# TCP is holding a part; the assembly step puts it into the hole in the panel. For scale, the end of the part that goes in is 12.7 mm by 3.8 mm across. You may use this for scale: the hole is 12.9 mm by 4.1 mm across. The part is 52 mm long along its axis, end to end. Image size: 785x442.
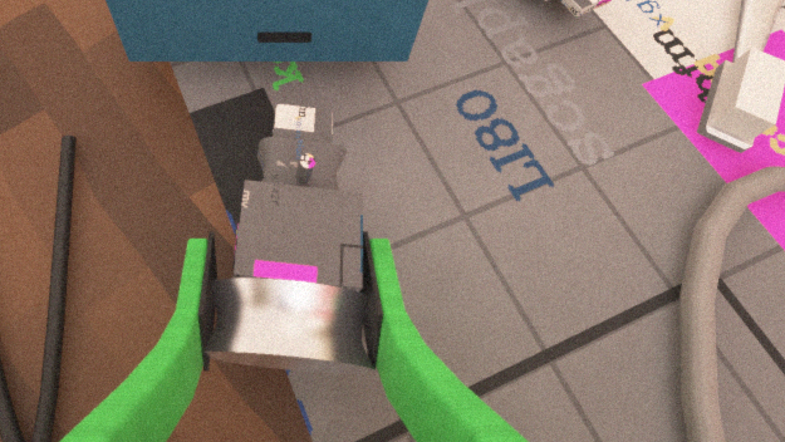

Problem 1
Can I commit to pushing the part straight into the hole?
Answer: Not yet. Swing the part's tail end 5 deg right, pivoting on its tip. Turn it 5 deg counterclockwise, as seen from its tail end. Move the part 4.2 mm left and 2.4 mm to the near side. Then push it straight in.

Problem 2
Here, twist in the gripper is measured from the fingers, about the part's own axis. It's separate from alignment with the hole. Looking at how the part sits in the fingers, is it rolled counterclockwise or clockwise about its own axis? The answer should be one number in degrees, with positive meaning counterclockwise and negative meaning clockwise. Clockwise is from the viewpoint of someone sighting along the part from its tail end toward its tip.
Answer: -5

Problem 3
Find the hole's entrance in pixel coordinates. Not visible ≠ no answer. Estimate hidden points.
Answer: [284, 37]

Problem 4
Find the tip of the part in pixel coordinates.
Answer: [303, 111]

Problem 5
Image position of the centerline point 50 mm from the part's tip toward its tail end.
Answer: [287, 352]

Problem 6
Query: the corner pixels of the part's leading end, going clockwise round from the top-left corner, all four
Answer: [278, 103], [331, 110], [329, 118], [276, 111]

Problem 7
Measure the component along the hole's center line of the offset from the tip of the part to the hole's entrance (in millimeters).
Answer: 18.8 mm

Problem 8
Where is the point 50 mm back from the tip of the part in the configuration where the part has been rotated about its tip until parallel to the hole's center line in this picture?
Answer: [310, 353]

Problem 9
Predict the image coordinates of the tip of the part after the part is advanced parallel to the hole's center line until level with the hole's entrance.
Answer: [302, 43]

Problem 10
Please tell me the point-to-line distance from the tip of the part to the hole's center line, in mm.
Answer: 4.8 mm
